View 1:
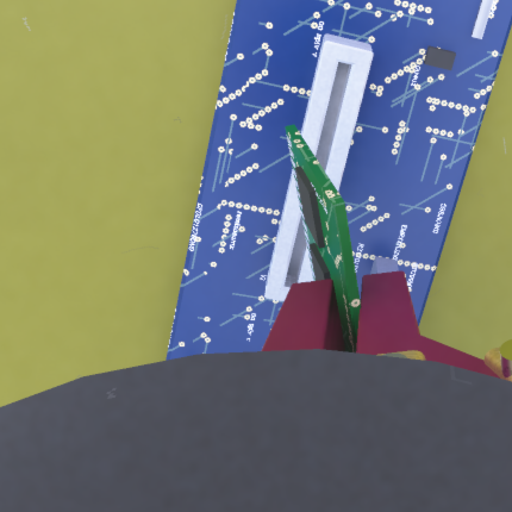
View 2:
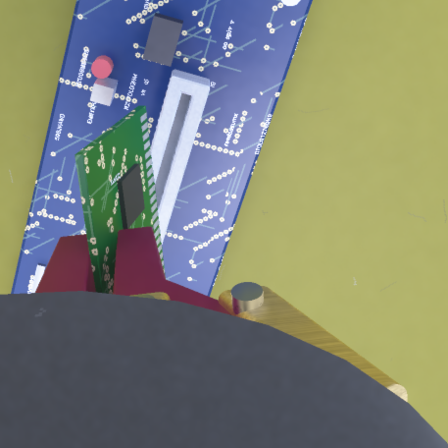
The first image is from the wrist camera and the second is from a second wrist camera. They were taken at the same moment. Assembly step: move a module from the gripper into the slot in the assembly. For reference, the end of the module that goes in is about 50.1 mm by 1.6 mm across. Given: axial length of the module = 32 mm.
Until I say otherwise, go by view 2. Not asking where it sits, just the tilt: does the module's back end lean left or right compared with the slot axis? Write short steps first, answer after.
Leading end at [155, 215]
30 mm back along its center line: [102, 286]
If it were straight, that would be at [141, 295]
The difference has a component of 40.6 px left
At about 5.69 px/mm, that's 40.6 / 5.69 = 7.1 mm
Its back end leans asin(7.1 / 30) = 14° that way, so its leading end points right
Answer: Left
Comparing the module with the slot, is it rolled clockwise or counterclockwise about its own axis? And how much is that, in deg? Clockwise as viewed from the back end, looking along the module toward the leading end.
22° counterclockwise
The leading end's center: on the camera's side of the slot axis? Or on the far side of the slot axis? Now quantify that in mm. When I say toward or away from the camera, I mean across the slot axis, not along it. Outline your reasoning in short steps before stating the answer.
View 2: leading end at [155, 215], slot at [159, 187]
View 1: leading end at [312, 253], slot at [316, 181]
Let g be the gap along the axis, d the offset away from view 2's camera, and s the offset to the right in view 2
s ≈ 0.1 mm
In view 2 it looks 6.3 mm out along the axis: 0.42 g + 0.91 d = 6.3
In view 1 it looks 12.8 mm out along the axis: 0.39 g - 0.92 d - 0.1 s = 12.8
Solving: g = 23.5 mm, d = -3.9 mm
Answer: 3.9 mm to the camera's side
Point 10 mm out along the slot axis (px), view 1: [316, 201]
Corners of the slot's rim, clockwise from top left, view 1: [338, 62], [352, 65], [296, 289], [283, 287]
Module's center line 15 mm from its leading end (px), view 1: [334, 296]
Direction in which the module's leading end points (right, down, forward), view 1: [-0.36, -0.35, 0.86]
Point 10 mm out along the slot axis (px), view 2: [156, 204]
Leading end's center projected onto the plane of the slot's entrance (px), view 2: [162, 173]
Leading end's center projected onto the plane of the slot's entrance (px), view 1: [313, 199]
